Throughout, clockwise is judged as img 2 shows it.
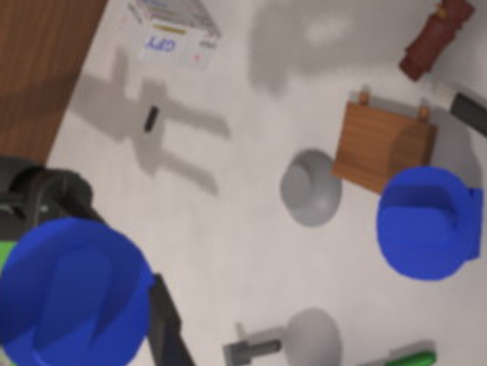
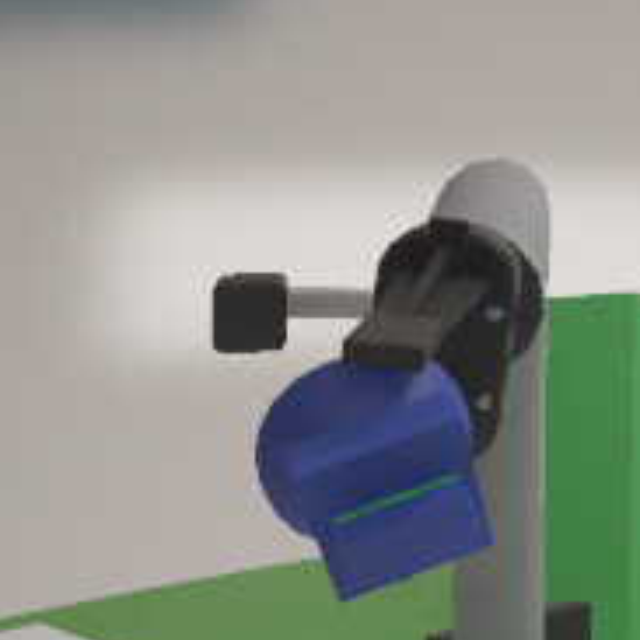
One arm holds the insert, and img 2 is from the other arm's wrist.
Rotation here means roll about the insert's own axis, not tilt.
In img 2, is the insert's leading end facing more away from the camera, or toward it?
Toward

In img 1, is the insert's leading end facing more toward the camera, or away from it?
Away

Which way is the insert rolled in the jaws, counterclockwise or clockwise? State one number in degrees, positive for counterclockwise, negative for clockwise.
19
